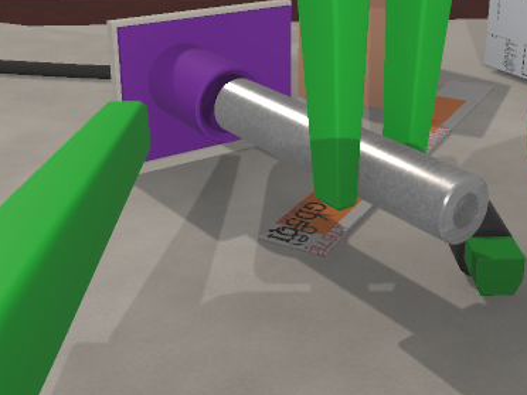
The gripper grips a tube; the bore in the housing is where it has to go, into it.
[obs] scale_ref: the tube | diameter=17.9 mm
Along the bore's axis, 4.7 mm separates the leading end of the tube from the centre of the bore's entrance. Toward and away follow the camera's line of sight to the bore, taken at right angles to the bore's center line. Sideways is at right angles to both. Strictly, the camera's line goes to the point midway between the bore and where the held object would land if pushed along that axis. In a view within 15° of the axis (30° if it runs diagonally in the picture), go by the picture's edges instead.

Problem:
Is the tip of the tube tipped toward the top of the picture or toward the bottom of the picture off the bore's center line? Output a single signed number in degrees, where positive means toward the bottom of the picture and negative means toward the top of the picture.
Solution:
2
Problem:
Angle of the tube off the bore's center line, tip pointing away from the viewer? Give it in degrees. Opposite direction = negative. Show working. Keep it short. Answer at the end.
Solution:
Tip at (238, 105)
50 mm back along its center line: (339, 152)
If it were straight, that would be at (331, 154)
The difference has a component of 5.7 px away from the viewer
At about 2.62 px/mm, that's 5.7 / 2.62 = 2.2 mm
Its rear end leans asin(2.2 / 50) = 3° that way, so its tip points toward the viewer
Final answer: -3
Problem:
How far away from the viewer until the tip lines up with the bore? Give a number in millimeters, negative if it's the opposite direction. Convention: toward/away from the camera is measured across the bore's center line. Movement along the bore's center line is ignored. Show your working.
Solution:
Tip at (238, 105), bore at (231, 105)
Gap along the axis ≈ 4.7 mm
Pushed straight in, it lands at (230, 101)
Its miss has a component of 2.7 px toward the viewer
Scale that way ≈ 2.52 px/mm
Offset = 2.7 / 2.52 = 1.1 mm
Final answer: 1.1
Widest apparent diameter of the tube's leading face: 55 px
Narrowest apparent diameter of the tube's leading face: 44 px
